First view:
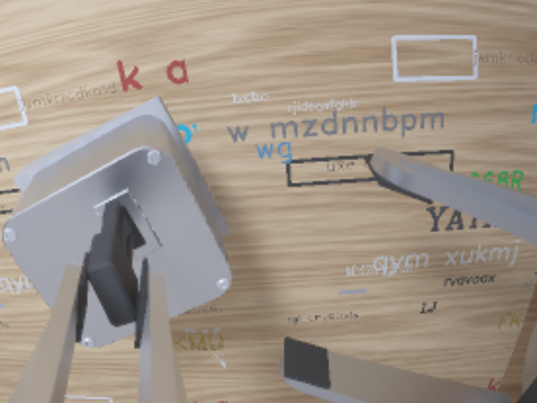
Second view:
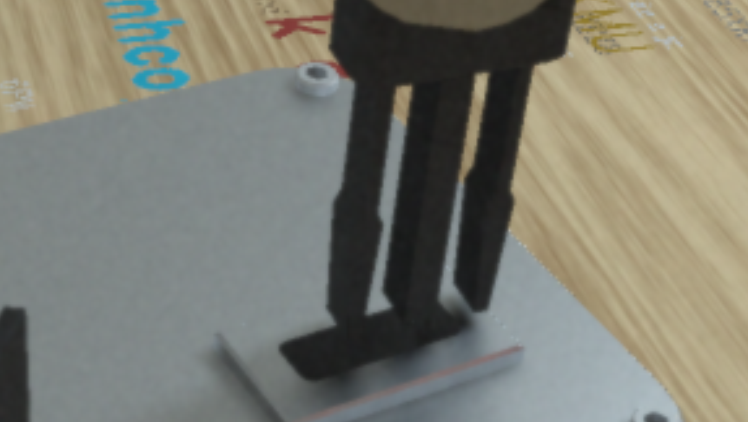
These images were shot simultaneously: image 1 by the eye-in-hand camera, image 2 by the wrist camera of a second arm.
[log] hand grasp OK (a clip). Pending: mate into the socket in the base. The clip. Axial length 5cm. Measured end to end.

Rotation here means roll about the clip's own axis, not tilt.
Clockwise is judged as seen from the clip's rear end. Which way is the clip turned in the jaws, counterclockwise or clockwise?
counterclockwise
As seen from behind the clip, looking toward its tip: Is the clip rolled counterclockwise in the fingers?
yes
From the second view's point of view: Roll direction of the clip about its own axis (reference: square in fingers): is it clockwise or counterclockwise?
counterclockwise
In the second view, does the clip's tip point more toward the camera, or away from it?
away
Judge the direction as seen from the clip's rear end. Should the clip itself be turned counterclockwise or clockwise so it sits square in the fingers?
clockwise
